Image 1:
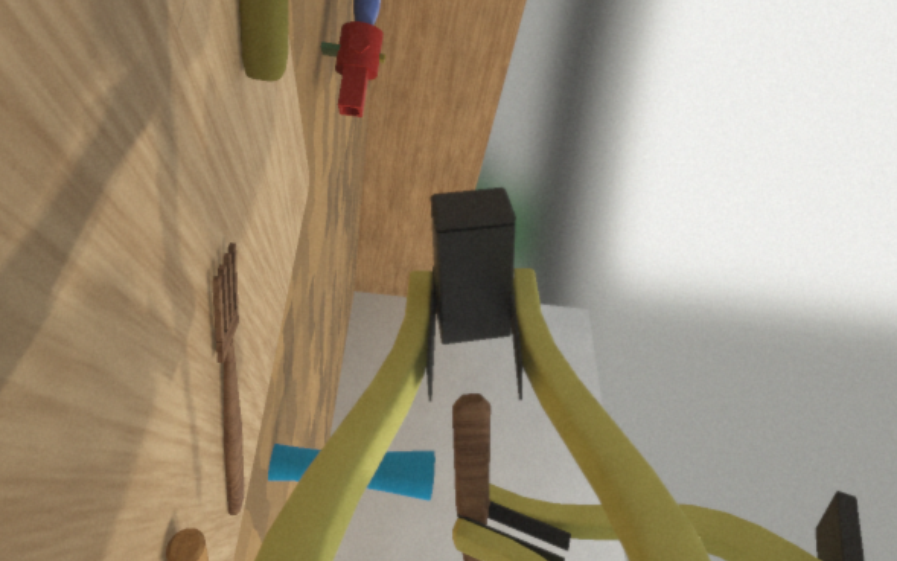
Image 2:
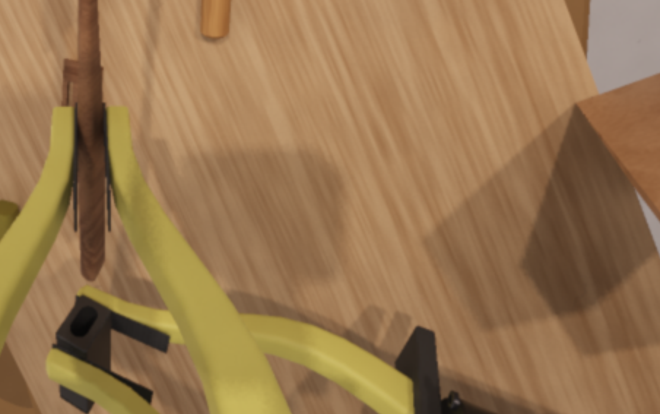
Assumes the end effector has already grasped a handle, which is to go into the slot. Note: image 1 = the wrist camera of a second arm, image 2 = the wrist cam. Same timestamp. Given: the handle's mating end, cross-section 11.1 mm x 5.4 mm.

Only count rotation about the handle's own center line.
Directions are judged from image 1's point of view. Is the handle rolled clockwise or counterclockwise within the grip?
counterclockwise

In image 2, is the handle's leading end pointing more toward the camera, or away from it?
away

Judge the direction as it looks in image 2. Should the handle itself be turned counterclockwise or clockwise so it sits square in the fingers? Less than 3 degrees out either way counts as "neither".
counterclockwise

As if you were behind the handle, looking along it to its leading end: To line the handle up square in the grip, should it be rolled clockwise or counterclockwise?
counterclockwise
